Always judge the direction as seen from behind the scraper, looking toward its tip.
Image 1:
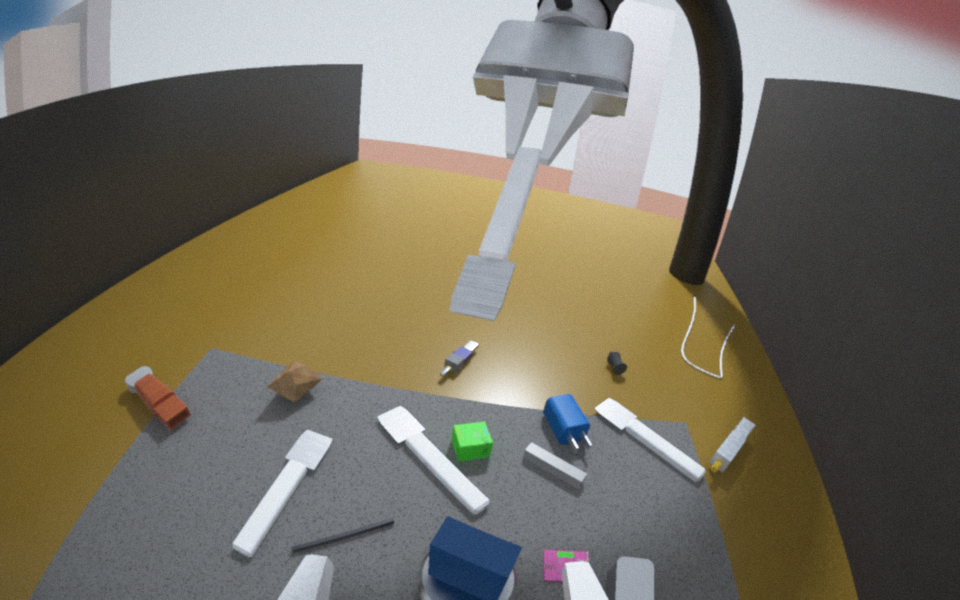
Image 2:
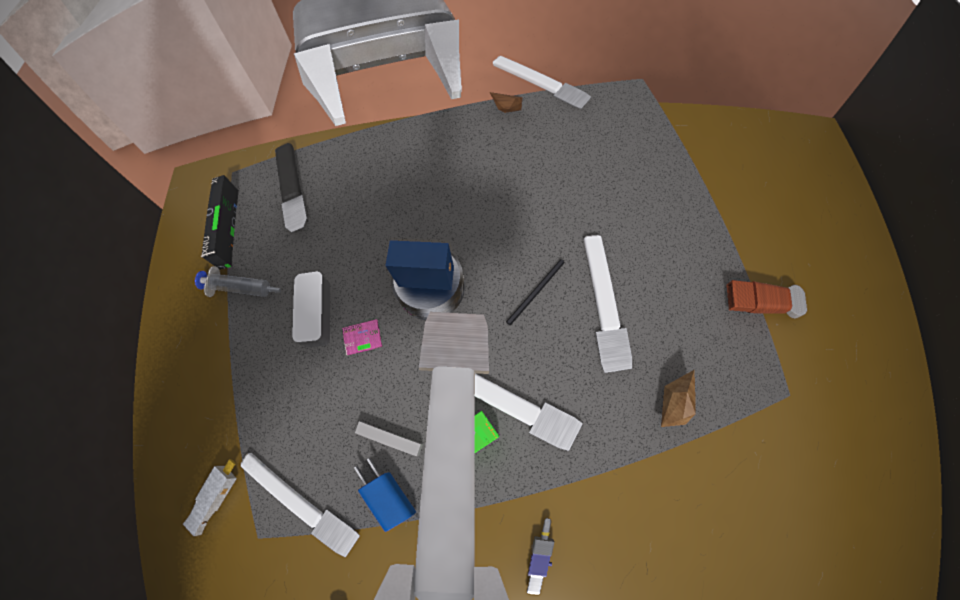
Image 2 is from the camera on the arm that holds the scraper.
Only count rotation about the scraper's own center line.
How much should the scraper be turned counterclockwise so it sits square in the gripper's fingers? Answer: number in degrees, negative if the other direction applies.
5

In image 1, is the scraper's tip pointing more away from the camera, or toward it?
toward
